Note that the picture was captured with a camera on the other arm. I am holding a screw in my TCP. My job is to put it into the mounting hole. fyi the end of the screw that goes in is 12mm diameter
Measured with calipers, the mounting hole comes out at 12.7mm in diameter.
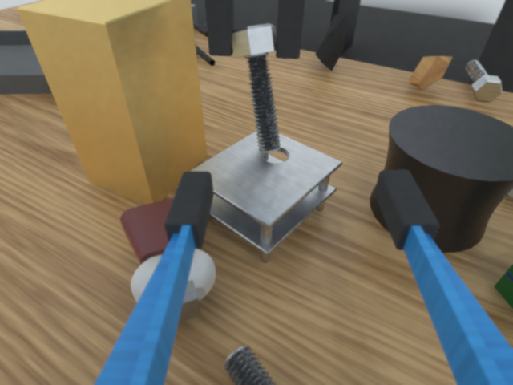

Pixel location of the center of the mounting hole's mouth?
(275, 154)

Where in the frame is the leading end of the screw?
(269, 149)

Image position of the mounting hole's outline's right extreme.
(287, 155)

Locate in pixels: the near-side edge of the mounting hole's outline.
(275, 161)

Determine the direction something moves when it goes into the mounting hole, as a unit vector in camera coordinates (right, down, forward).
[0.00, 0.74, 0.67]

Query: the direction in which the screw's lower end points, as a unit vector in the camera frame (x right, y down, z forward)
[0.15, 0.91, 0.37]

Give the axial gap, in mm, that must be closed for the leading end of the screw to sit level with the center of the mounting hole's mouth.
2 mm

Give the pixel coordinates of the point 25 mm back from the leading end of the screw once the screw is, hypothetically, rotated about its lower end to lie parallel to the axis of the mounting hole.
(271, 105)

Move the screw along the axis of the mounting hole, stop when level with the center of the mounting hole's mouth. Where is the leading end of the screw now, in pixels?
(269, 153)

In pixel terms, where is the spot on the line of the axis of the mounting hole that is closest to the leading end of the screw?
(275, 151)

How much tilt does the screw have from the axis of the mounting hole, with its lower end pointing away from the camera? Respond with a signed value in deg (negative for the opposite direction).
-19

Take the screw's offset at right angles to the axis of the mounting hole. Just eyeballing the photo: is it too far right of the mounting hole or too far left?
It's too far left.

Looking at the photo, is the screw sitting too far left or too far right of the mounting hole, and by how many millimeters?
Too far left, 3 mm

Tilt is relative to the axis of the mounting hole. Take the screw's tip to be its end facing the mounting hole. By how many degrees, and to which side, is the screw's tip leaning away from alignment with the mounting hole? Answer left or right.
10 degrees, right

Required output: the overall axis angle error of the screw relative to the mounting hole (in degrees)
22
